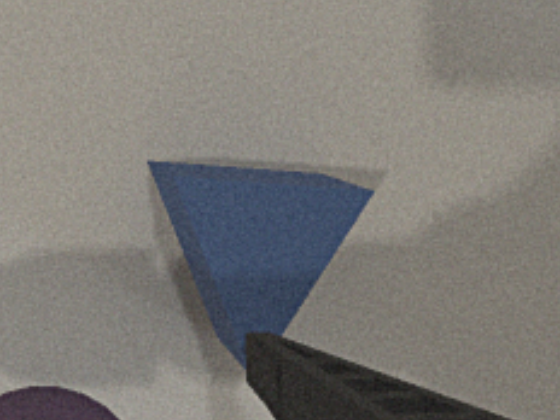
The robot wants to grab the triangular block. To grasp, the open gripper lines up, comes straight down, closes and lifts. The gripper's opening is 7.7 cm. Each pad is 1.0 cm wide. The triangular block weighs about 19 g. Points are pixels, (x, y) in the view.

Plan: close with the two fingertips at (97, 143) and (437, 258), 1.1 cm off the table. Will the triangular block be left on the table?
No.
